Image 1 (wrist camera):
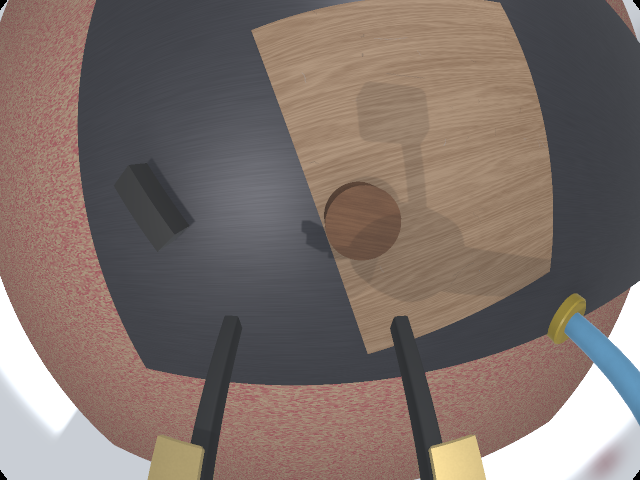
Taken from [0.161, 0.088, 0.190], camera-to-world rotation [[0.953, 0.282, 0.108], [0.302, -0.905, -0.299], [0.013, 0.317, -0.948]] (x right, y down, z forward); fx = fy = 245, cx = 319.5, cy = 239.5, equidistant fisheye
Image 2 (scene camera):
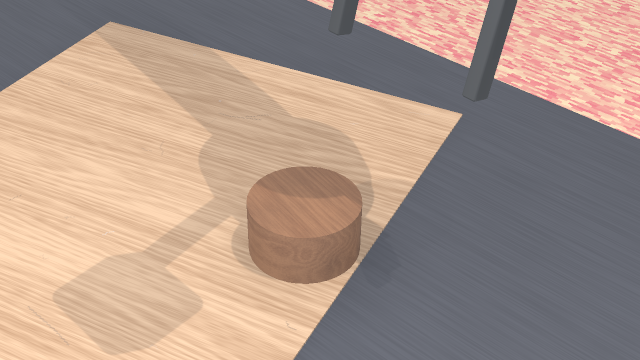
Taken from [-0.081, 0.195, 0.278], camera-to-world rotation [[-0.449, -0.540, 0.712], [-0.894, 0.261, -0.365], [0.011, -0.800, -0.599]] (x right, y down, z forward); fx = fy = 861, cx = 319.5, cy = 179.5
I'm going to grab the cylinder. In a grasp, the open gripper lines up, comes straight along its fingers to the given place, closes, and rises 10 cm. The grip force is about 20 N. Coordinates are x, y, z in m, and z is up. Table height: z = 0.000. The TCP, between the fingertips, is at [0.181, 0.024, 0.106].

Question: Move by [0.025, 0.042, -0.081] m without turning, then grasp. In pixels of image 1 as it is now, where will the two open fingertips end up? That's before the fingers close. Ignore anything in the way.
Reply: [320, 211] and [412, 212]

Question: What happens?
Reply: It's held firmly, and lifts cleanly.
